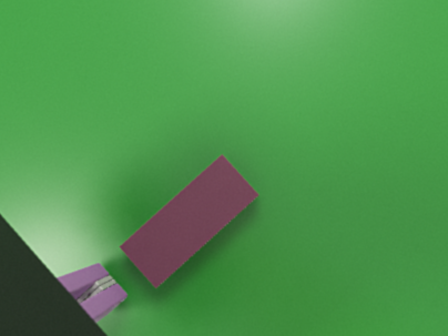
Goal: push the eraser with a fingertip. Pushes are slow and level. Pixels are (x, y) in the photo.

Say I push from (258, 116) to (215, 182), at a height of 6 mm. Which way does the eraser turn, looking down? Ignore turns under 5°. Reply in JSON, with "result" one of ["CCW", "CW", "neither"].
{"result": "neither"}
